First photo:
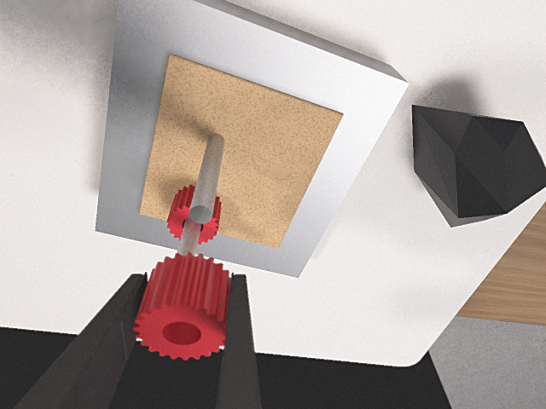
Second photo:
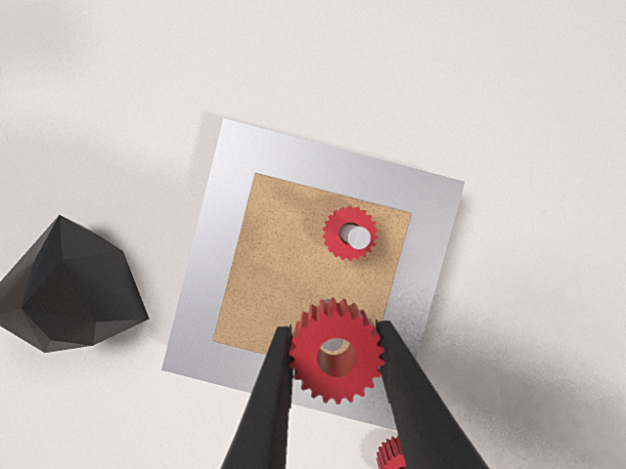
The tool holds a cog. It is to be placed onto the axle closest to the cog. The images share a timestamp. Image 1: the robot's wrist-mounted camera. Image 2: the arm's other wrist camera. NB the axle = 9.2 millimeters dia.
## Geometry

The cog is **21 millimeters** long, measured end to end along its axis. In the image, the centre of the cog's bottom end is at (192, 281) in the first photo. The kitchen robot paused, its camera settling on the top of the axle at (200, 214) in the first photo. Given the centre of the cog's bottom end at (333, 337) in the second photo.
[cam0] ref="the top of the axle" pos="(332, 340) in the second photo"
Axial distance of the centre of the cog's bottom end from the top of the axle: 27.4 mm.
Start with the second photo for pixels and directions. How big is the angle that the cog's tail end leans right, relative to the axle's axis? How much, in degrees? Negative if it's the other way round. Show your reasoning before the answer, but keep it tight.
Leading end at (333, 337)
20 mm back along its center line: (336, 356)
If it were straight, that would be at (336, 356)
The difference has a component of 0.0 px right
At about 3.28 px/mm, that's 0.0 / 3.28 = 0.0 mm
Its tail end leans asin(0.0 / 20) = 0° that way
So: 0

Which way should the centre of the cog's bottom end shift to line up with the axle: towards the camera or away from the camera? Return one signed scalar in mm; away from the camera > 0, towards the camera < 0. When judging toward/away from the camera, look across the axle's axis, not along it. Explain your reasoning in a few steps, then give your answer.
The second photo: leading end at (333, 337), axle at (332, 340)
The first photo: leading end at (192, 281), axle at (200, 214)
Let g be the gap along the axis, d the offset away from the second photo's camera, and s the offset to the right in the second photo
s ≈ 0.8 mm
In the second photo it looks -0.8 mm out along the axis: 0.28 g + 0.96 d - 0.01 s = -0.8
In the first photo it looks 23.8 mm out along the axis: 0.62 g - 0.74 d + 0.25 s = 23.8
Solving: g = 27.5 mm, d = -8.8 mm
So: 8.8
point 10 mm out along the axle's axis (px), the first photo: (197, 230)
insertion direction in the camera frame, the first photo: [-0.03, -0.59, 0.81]
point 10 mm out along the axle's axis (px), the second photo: (332, 347)
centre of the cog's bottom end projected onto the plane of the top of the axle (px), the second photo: (331, 319)
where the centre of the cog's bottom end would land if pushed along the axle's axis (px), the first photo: (201, 231)
